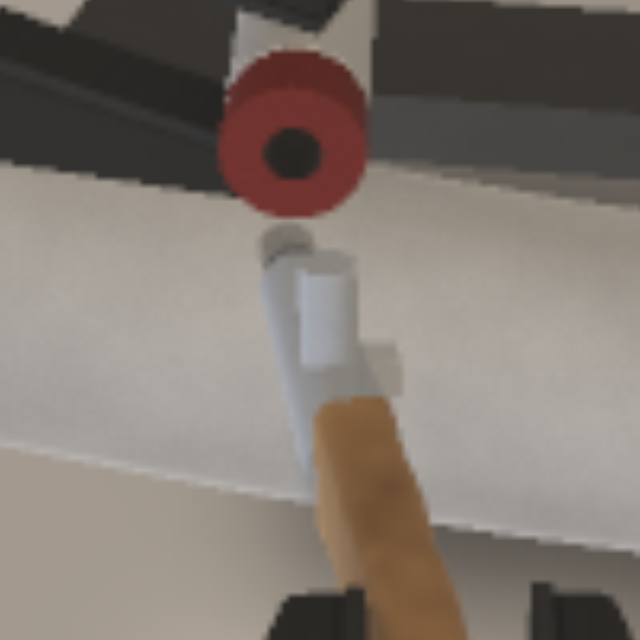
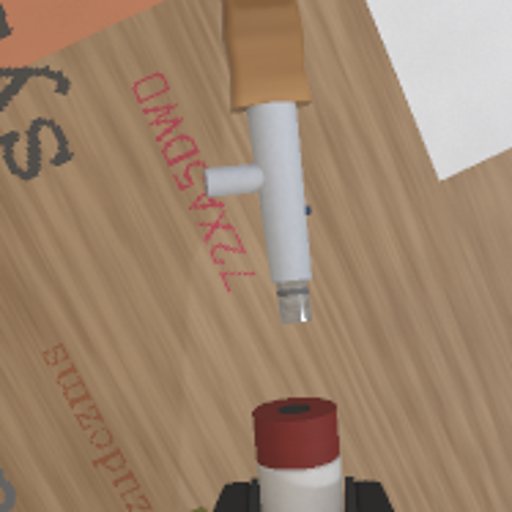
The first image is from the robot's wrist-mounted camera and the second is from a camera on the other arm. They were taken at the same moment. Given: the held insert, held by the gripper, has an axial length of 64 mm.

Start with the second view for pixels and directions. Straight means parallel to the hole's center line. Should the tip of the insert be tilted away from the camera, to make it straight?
Yes

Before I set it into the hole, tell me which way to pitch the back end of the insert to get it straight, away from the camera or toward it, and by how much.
Toward the camera by 11°

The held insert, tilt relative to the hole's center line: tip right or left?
Right

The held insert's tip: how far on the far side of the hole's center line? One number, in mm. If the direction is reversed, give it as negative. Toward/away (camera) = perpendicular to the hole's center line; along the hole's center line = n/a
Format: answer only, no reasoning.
0.2
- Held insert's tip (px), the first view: (285,246)
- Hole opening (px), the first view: (292,154)
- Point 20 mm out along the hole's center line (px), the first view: (278,310)
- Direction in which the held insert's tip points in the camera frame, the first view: [-0.21, -0.45, 0.87]
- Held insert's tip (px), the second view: (296,322)
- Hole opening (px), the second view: (294,409)
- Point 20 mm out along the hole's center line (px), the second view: (280,240)
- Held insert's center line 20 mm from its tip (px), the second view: (276,151)
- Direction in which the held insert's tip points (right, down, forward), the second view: [0.12, 0.99, -0.03]
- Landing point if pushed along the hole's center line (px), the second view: (303,407)
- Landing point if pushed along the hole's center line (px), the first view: (293,168)

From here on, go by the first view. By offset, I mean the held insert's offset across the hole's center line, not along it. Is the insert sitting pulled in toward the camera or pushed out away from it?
Pushed out away from the camera, 1.1 mm.

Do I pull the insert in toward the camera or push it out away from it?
Pull it in toward the camera, 1.1 mm.
